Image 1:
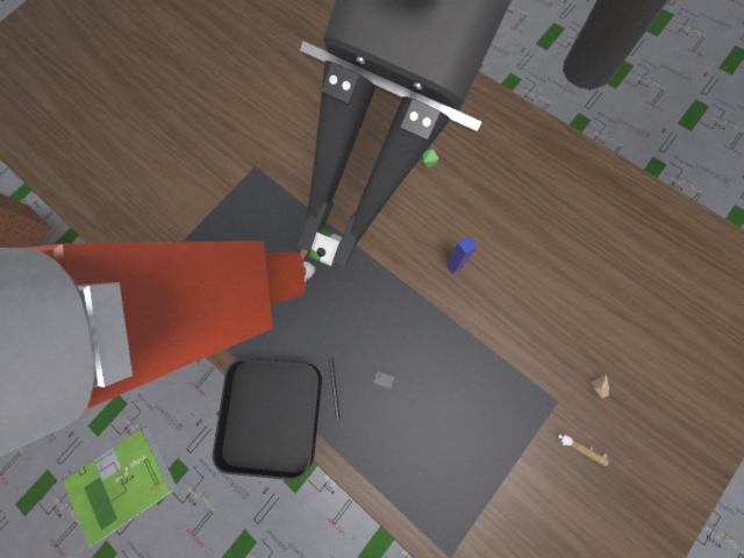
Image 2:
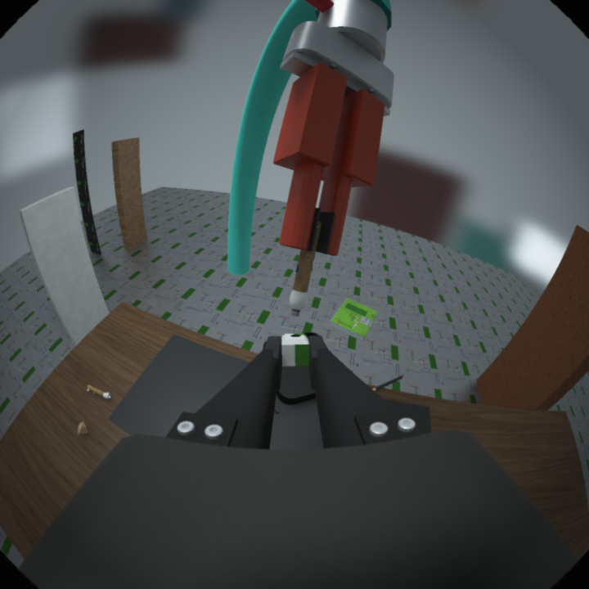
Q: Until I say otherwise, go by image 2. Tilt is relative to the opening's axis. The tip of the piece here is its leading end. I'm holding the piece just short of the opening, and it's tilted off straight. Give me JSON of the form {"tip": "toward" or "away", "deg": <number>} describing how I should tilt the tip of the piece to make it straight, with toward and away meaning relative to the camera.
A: {"tip": "toward", "deg": 6.3}

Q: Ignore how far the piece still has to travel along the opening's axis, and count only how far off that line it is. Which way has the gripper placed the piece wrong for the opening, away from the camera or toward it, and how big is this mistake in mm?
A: Away from the camera, 9.3 mm.

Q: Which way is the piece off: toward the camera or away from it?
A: Away from the camera, 9.3 mm.

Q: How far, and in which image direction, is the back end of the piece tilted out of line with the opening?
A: 12.0° to the right

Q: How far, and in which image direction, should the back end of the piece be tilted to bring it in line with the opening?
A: 12.0° to the left
